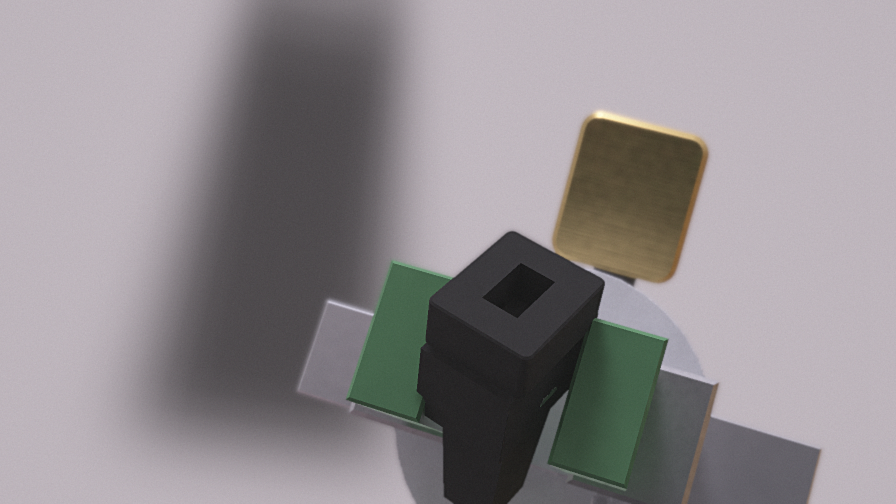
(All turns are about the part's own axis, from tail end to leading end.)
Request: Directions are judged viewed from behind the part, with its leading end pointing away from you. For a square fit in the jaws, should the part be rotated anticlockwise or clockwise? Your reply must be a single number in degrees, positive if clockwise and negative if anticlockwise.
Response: 18
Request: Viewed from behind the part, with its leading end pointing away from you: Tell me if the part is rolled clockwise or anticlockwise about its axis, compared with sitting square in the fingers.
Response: anticlockwise
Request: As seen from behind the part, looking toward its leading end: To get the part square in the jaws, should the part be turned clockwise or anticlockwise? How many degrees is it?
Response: clockwise, 18°
